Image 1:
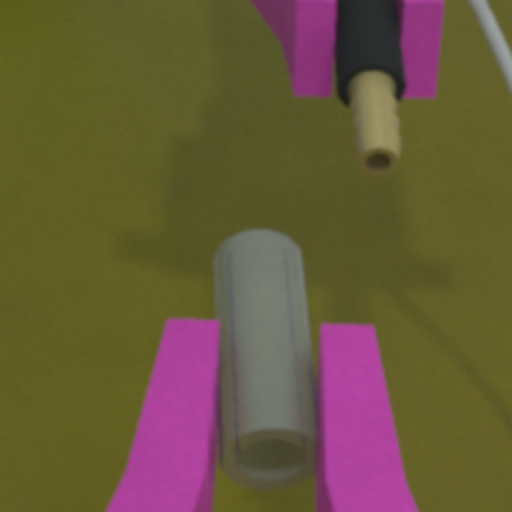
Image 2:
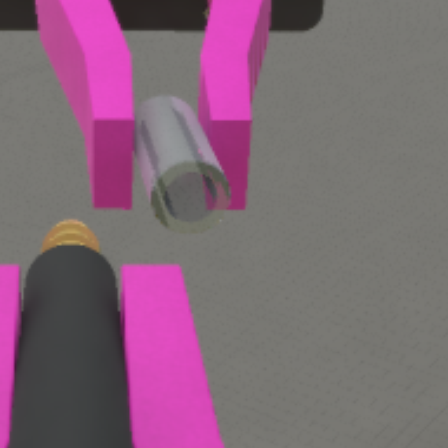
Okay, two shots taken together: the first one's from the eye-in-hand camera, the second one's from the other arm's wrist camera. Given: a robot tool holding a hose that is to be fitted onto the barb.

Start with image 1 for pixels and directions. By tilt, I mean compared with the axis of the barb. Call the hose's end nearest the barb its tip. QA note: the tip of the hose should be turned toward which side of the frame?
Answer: Right
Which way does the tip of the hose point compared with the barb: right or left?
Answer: Left
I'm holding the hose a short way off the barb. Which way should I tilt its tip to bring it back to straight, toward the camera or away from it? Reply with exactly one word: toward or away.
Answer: toward
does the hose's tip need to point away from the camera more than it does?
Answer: no
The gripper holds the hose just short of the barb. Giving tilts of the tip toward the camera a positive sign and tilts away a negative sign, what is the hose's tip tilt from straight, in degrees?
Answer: -4°
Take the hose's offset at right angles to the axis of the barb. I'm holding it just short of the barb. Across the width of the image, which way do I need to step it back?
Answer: To the right.
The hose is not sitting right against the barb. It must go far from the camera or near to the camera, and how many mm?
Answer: Far from the camera, by 2 mm.
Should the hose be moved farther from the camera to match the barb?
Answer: Yes
